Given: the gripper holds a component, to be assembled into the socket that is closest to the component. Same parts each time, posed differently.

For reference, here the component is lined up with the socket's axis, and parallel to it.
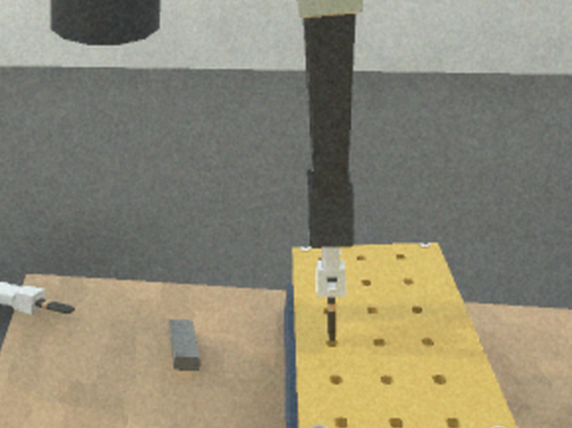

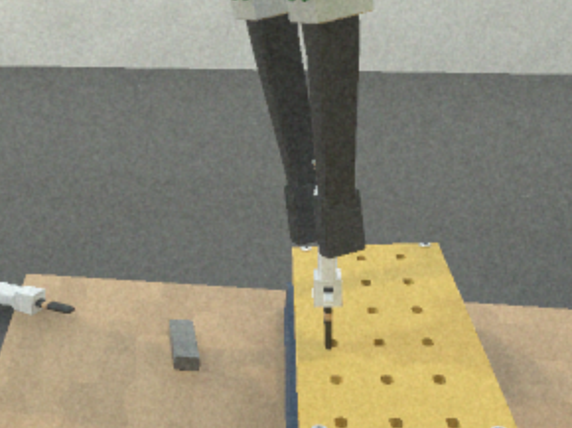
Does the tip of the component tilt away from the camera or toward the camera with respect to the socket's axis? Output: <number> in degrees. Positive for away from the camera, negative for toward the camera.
+2
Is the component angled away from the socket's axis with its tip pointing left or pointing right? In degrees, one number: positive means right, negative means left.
0
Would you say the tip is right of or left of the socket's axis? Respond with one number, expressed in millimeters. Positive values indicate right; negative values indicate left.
-1
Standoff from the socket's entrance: 0 mm

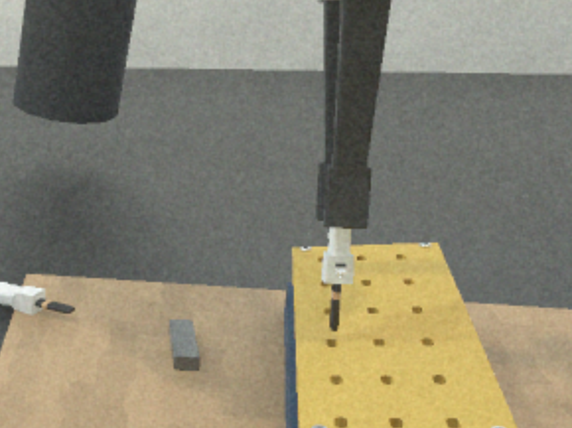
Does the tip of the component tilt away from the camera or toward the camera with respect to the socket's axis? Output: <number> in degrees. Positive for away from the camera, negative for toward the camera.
-10
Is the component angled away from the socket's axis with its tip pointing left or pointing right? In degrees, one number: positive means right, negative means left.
-4
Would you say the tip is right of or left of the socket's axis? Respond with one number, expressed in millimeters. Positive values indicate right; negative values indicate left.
+1
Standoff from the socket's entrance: 3 mm

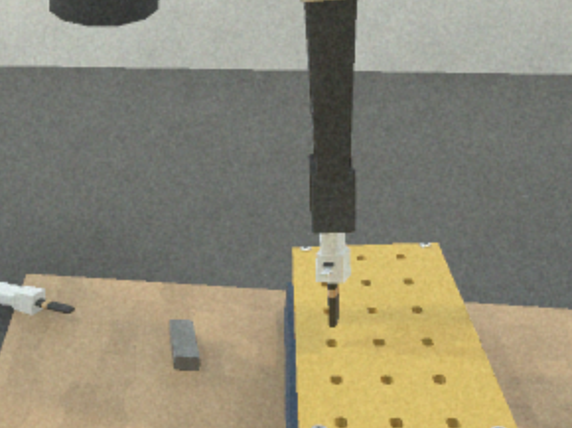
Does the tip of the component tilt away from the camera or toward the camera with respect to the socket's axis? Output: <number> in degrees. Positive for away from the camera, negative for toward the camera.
-1
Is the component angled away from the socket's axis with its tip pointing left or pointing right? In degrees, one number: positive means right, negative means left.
0
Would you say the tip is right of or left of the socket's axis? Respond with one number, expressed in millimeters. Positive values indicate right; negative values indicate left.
+1
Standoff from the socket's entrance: 7 mm

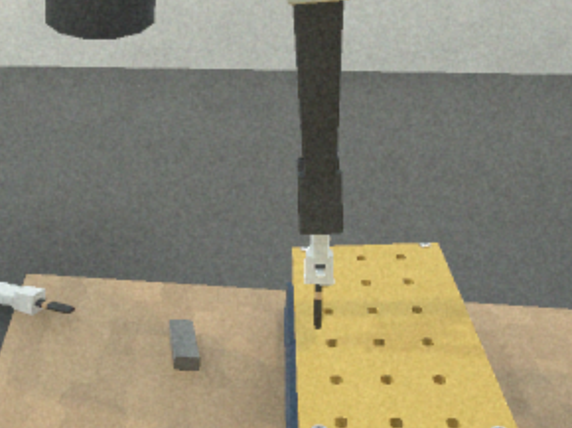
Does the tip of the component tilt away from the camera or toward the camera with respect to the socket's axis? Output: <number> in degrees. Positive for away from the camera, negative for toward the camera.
-3
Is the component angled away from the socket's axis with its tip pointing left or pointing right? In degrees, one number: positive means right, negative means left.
-2
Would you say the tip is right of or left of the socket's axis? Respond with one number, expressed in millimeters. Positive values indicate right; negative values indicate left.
-5
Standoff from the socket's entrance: 5 mm

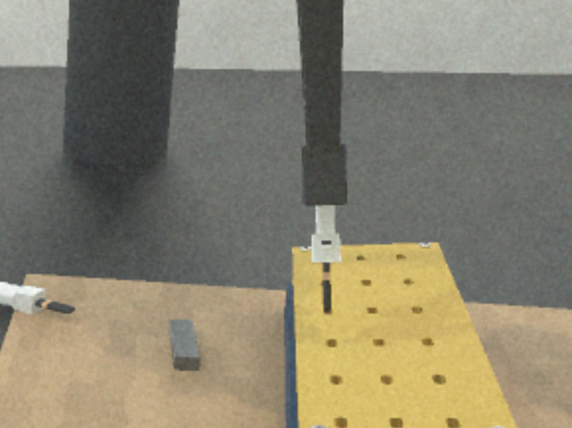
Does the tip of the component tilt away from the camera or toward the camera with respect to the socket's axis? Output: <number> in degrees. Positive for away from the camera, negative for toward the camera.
-20
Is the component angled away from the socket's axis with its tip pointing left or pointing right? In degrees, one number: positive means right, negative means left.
0
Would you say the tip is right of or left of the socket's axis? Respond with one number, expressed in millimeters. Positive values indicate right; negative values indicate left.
-1
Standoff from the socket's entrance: 11 mm

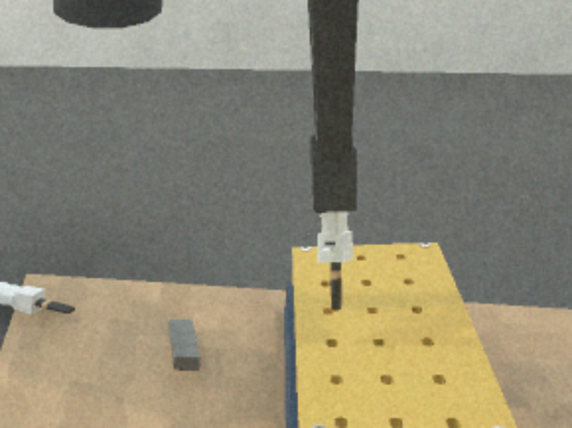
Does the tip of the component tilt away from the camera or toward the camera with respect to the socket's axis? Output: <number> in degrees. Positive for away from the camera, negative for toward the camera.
-11
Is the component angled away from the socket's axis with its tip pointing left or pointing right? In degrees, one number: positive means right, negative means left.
+1
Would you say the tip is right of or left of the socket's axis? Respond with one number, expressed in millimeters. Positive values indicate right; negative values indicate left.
+2
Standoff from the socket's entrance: 12 mm

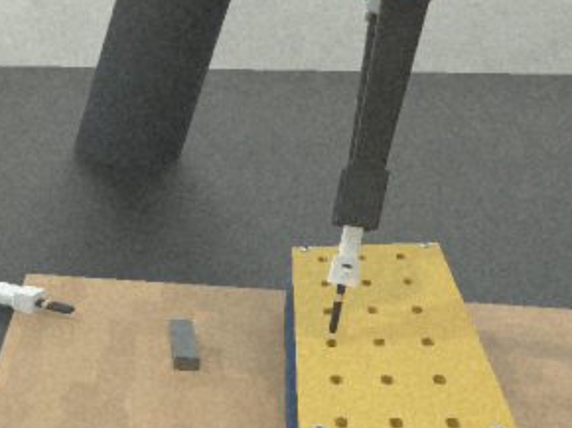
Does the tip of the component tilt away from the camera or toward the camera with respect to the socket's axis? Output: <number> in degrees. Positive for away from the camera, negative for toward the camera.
-19
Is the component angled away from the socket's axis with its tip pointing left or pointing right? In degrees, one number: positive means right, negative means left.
-12
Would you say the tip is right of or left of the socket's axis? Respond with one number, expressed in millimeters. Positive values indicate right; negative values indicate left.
0
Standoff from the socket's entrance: 3 mm
